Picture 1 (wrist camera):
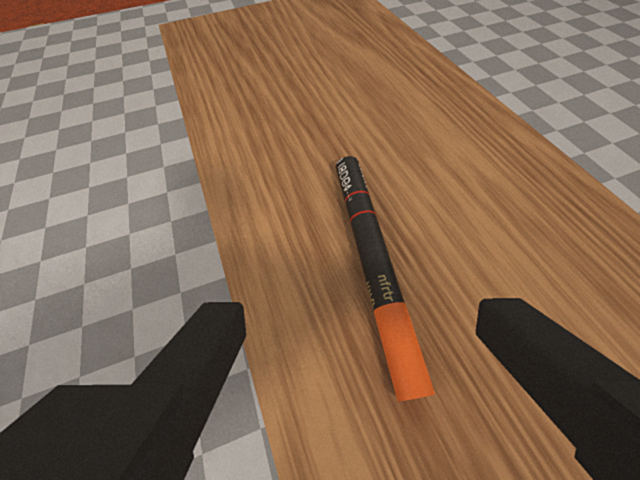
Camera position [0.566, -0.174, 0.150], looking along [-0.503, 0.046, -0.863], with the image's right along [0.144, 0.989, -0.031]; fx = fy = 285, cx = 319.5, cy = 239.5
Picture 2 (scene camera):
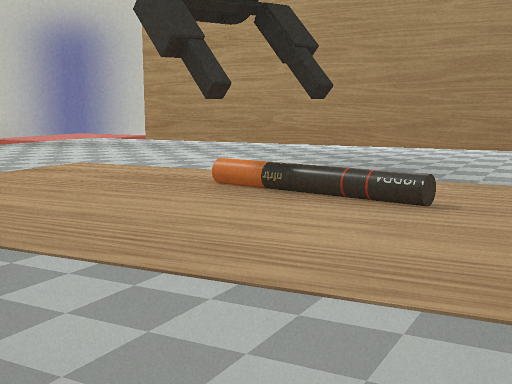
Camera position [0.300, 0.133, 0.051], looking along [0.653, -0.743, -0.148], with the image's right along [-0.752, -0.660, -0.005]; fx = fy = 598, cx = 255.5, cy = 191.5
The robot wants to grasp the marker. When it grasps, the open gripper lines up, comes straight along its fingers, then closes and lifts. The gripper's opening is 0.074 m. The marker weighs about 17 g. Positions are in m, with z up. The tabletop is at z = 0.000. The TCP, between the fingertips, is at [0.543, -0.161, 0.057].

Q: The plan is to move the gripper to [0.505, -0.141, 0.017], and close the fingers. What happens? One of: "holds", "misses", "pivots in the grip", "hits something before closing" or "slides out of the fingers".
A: slides out of the fingers
